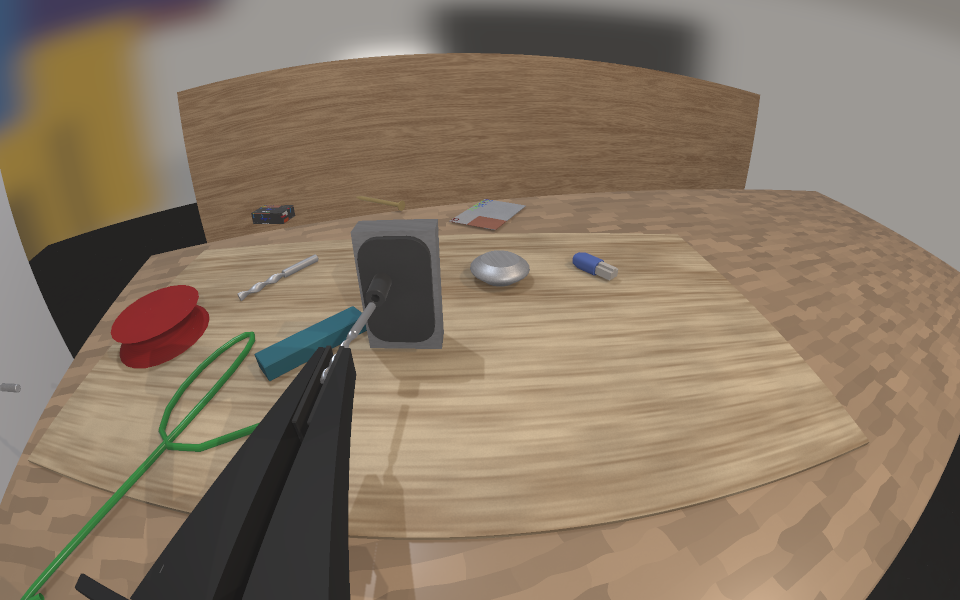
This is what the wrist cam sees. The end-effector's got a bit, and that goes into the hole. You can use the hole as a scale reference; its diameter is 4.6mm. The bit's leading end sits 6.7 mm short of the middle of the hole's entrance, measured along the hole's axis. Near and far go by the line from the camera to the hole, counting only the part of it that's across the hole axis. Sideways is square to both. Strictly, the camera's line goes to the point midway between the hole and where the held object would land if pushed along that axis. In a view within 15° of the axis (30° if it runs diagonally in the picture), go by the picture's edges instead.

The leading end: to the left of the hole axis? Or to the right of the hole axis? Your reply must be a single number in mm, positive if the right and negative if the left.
0

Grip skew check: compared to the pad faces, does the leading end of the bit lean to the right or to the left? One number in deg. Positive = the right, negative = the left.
4.7

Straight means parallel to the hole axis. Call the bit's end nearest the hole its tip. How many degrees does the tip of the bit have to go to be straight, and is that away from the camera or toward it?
2.8°, toward the camera

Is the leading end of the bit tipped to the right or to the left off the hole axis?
right

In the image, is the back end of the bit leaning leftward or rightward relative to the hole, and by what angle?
Leftward, 6.6°

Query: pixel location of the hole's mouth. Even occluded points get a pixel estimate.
(375, 298)

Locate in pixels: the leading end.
(372, 305)

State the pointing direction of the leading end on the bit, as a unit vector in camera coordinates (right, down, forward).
[0.08, -0.44, 0.89]

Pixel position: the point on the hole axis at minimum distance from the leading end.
(372, 305)

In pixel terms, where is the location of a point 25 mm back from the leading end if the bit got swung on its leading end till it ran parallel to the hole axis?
(360, 336)

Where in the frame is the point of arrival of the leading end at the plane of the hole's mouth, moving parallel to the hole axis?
(375, 298)
